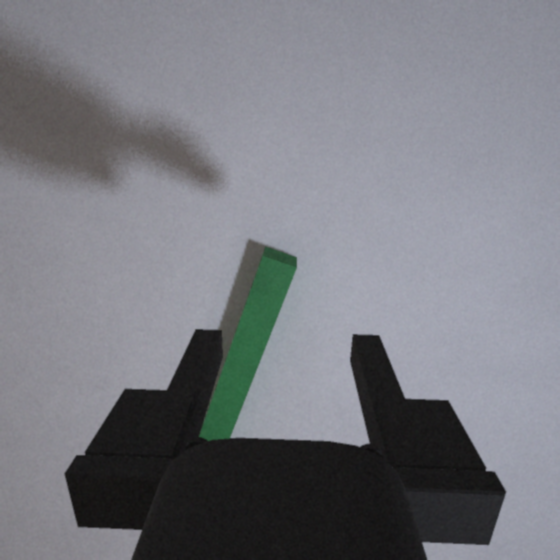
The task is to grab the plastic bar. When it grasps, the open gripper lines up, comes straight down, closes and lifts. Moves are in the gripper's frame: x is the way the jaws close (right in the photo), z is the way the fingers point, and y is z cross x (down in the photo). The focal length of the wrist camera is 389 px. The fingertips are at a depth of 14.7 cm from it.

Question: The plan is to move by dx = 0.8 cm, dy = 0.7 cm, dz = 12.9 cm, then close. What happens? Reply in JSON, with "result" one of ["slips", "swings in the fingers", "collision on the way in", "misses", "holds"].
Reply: {"result": "collision on the way in"}

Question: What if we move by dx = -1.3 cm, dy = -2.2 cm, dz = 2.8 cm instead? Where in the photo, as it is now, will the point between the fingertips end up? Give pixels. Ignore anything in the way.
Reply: (259, 263)

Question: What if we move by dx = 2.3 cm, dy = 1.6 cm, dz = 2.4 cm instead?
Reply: (337, 347)
